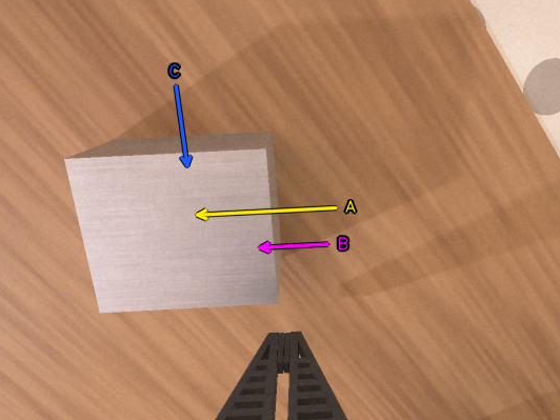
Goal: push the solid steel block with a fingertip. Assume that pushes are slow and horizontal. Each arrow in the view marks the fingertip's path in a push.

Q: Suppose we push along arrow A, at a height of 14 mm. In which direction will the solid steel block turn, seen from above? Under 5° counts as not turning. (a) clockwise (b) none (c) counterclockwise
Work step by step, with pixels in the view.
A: The push goes from (335, 207) to (197, 214).
In the view, it goes mostly left.
The center of mass is at (191, 216).
The push's line passes through the center of mass.
Pushing left, through the center of mass, slides it with almost no turn.
Answer: b
